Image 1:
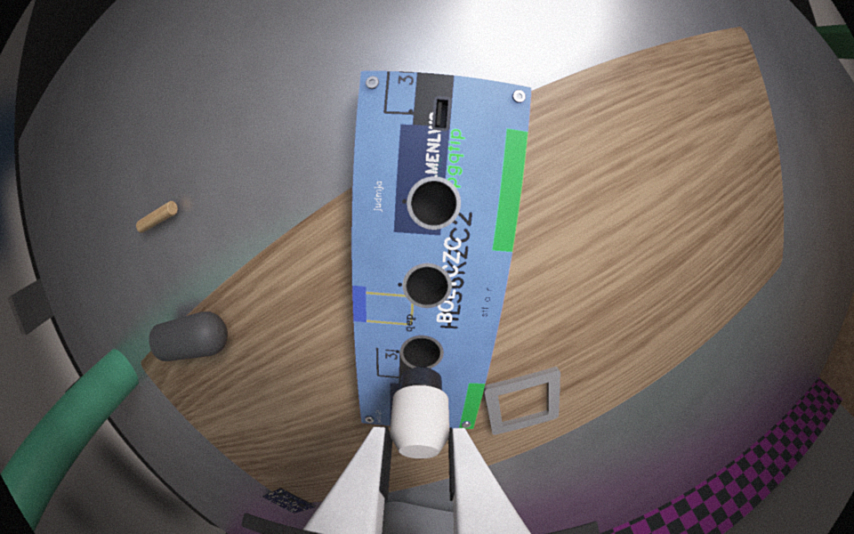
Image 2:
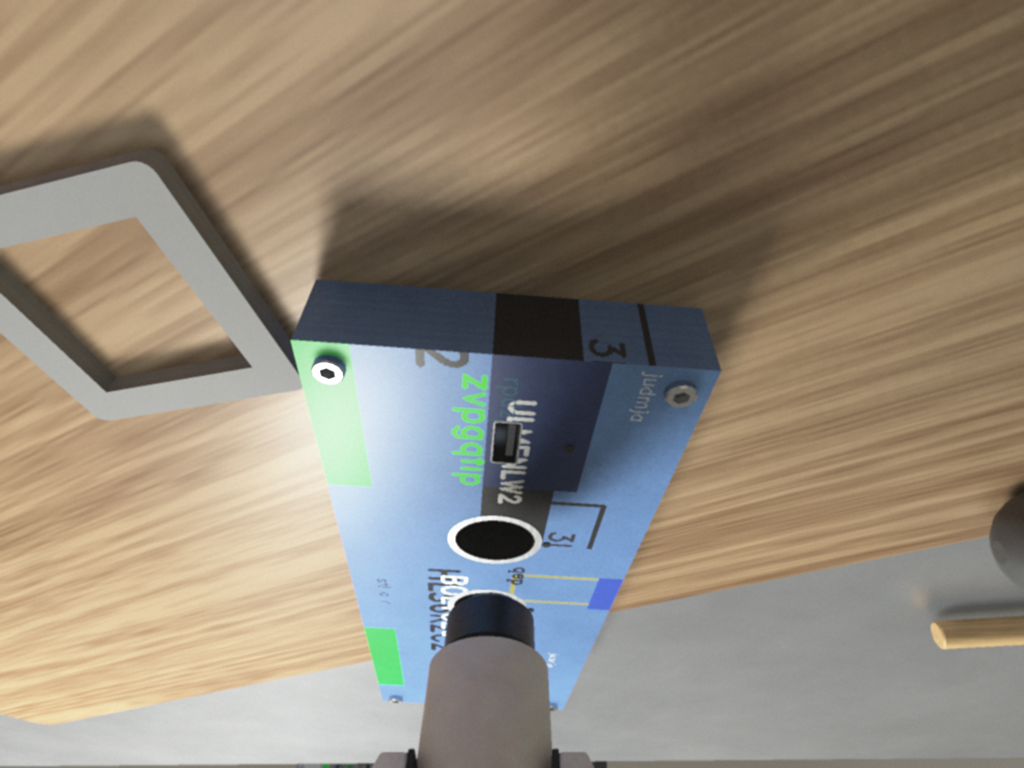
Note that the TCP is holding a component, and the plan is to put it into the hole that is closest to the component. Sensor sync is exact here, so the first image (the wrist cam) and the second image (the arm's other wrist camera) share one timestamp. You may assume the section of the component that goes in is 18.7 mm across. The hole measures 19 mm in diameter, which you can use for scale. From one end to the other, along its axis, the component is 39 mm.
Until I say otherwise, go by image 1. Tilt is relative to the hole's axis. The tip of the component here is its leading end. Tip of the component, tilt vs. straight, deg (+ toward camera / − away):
13.2°

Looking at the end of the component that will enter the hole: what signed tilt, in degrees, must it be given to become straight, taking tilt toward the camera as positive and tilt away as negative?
-13.2°

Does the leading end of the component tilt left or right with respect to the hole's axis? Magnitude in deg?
right, 0.5°
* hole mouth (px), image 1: (421, 353)
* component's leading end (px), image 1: (421, 374)
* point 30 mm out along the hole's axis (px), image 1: (420, 394)
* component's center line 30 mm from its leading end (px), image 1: (419, 433)
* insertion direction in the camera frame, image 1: [-0.01, -0.34, 0.94]
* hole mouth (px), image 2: (494, 540)
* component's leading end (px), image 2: (491, 611)
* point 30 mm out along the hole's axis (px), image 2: (488, 674)
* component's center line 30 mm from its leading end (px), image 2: (485, 759)
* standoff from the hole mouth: 17.0 mm
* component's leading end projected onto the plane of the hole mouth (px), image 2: (494, 541)
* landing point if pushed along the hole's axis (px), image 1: (422, 353)

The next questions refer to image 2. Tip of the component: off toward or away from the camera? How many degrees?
Away, 13.2°
